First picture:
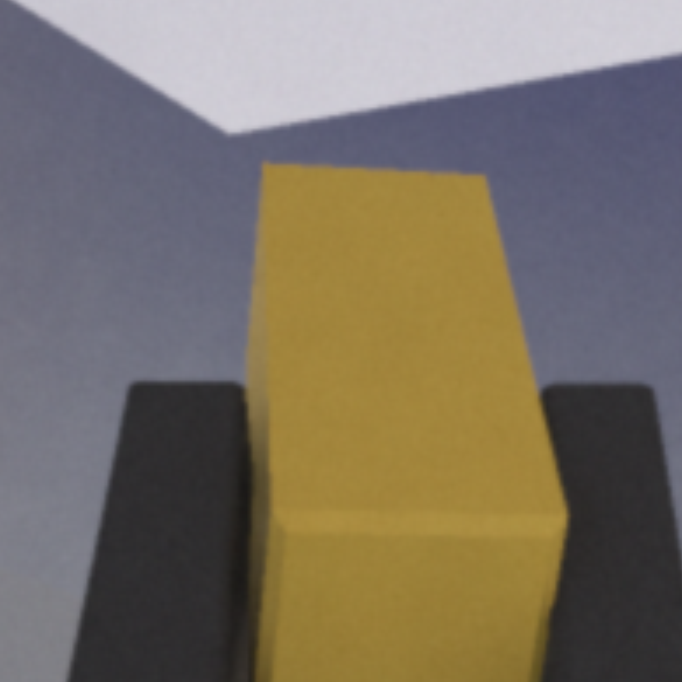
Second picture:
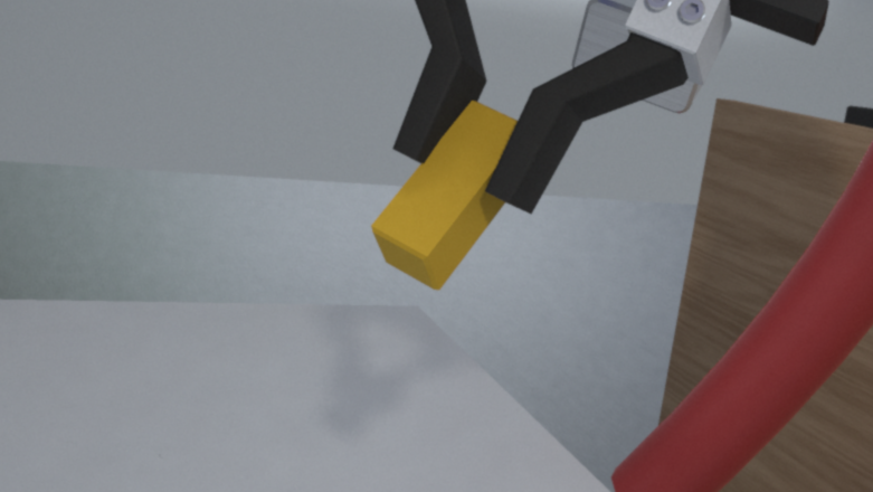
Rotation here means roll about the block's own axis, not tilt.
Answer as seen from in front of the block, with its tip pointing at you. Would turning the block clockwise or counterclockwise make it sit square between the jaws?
Clockwise
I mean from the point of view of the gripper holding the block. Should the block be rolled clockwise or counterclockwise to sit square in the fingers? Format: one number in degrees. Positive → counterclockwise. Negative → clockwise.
5
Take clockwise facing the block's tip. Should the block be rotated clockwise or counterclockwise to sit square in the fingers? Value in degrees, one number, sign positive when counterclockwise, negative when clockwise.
-5
